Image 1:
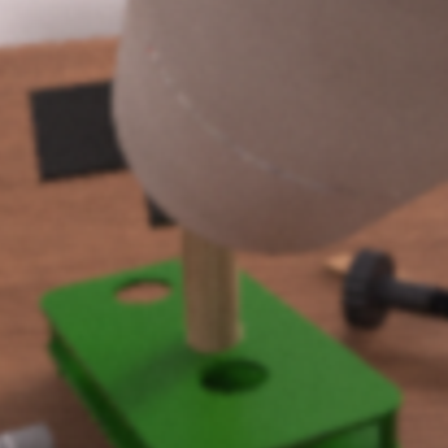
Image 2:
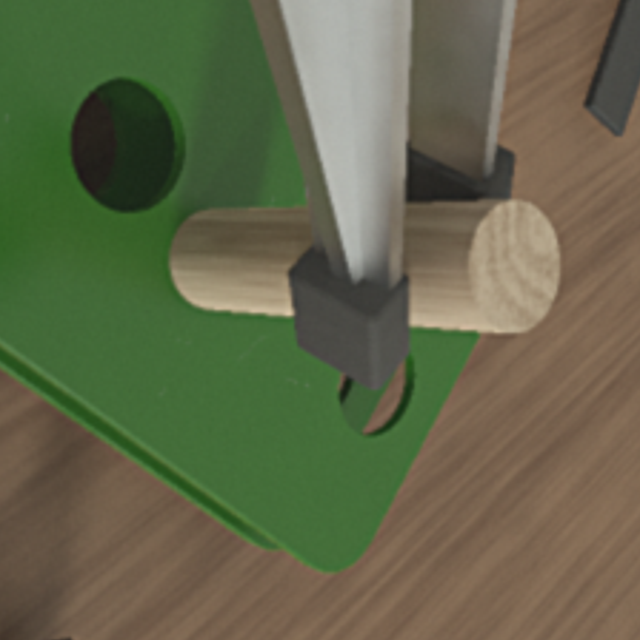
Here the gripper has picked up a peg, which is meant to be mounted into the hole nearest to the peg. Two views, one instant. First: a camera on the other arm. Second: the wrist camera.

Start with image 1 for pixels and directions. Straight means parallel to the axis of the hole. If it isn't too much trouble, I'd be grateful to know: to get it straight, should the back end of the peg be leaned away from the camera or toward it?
Away
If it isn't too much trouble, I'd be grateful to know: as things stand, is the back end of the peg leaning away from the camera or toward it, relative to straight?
Toward
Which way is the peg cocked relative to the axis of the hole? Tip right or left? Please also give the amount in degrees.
2° left
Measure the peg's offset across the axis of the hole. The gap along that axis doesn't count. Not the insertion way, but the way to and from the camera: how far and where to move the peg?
22.6 mm closer to the camera
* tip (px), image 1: (213, 337)
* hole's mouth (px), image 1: (232, 376)
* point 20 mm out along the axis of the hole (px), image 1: (227, 310)
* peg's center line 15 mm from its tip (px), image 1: (211, 293)
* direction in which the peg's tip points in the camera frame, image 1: [0.02, 0.85, 0.53]
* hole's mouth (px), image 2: (130, 145)
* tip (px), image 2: (213, 259)
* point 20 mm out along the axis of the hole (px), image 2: (212, 150)
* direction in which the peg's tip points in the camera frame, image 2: [-0.67, -0.06, 0.74]
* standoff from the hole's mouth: 1.1 mm
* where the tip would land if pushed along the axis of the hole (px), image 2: (209, 258)
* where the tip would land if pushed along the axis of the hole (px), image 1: (214, 340)
